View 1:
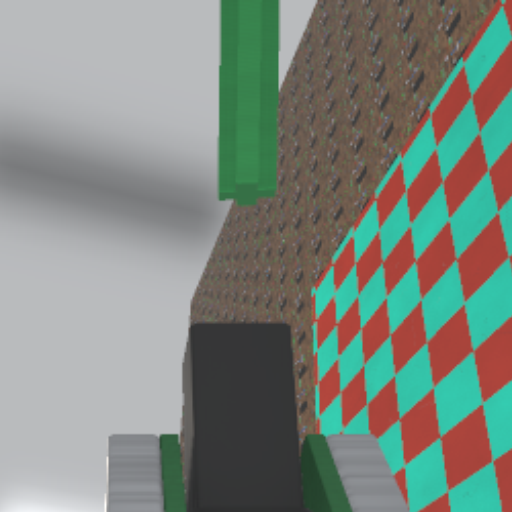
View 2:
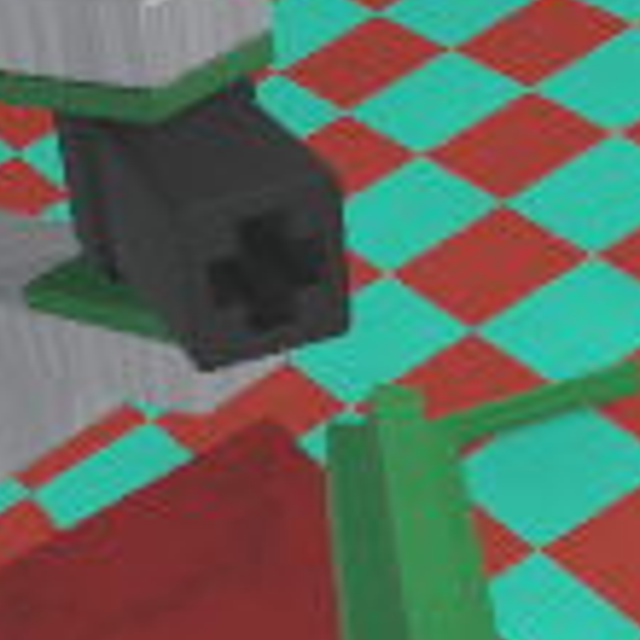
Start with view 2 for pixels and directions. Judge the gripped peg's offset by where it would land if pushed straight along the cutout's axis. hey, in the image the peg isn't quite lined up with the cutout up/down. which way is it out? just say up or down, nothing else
down

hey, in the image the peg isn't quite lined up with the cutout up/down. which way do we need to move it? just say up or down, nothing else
up

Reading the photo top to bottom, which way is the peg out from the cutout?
Toward the bottom

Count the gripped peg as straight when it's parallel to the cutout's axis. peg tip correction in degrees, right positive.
-17

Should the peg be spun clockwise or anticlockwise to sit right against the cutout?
anticlockwise

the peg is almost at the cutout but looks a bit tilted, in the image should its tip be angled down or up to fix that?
its tip should be angled down.

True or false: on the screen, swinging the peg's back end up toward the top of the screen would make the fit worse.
False

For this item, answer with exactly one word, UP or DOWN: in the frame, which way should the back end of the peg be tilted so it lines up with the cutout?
UP
